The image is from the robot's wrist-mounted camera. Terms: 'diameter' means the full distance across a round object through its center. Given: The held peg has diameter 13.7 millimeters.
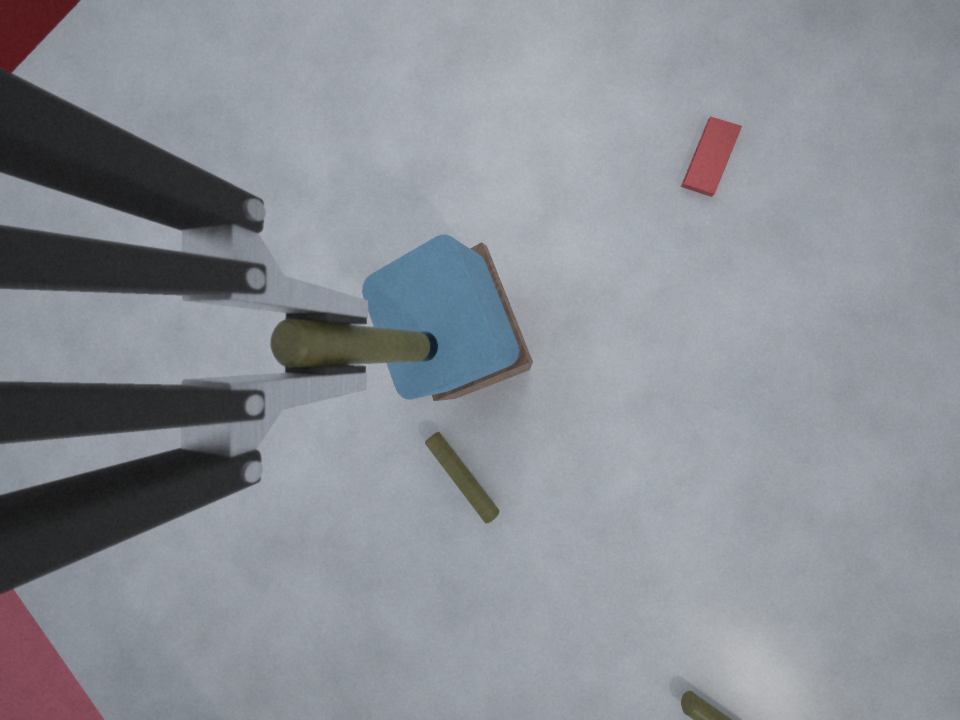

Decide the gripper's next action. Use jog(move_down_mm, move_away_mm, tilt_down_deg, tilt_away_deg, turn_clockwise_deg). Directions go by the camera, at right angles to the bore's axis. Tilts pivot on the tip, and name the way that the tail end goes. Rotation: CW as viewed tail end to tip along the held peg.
jog(-0.1, 0.0, 0, 0, 0)
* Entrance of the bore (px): (424, 346)
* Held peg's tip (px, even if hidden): (418, 346)
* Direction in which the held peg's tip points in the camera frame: [0.35, -0.02, 0.94]
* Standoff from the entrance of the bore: 5.9 mm
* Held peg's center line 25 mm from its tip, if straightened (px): (386, 345)
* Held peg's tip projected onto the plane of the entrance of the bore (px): (424, 346)
